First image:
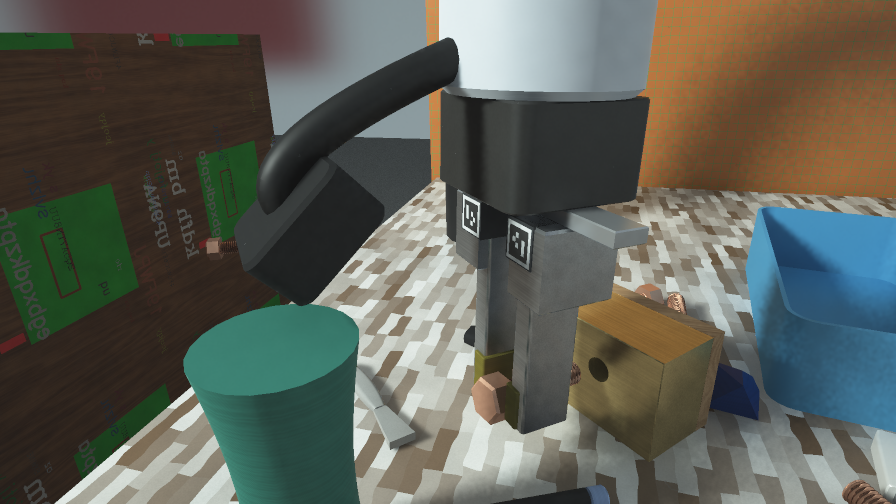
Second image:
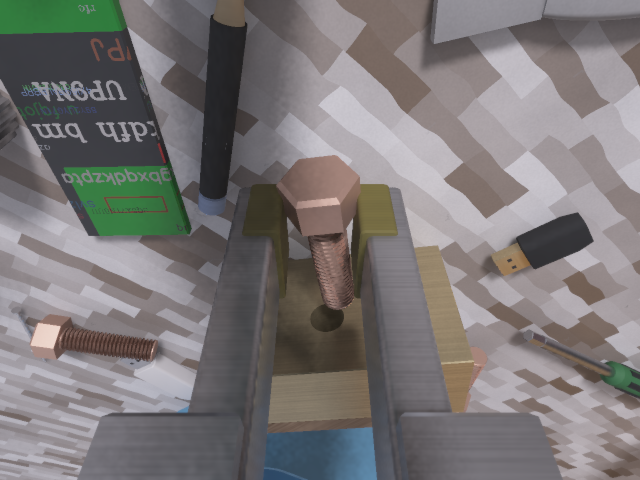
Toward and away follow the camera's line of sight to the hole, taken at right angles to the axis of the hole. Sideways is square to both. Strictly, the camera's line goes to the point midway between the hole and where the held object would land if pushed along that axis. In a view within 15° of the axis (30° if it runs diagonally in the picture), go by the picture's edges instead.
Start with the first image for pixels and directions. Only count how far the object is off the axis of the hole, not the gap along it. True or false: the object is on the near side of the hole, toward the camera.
False
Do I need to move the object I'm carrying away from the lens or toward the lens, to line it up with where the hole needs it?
I need to move it toward the lens.
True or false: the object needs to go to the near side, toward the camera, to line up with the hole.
True
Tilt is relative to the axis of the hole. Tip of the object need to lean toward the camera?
Yes
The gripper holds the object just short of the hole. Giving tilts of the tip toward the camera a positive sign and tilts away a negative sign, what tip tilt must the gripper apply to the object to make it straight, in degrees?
+5°
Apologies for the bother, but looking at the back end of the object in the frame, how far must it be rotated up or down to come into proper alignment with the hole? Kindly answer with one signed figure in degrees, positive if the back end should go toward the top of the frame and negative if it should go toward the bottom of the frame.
-5°
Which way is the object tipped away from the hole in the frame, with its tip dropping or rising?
dropping
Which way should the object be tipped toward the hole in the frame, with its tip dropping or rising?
rising
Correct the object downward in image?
Yes
